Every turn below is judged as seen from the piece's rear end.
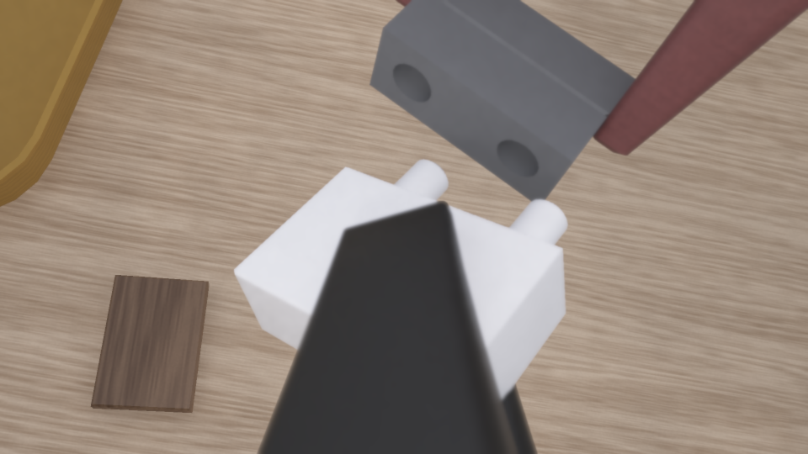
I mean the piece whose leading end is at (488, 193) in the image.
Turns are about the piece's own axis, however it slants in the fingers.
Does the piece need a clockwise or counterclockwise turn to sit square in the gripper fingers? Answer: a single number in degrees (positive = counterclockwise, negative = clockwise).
9.2

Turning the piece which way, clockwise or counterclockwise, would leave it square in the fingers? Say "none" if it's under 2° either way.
Counterclockwise
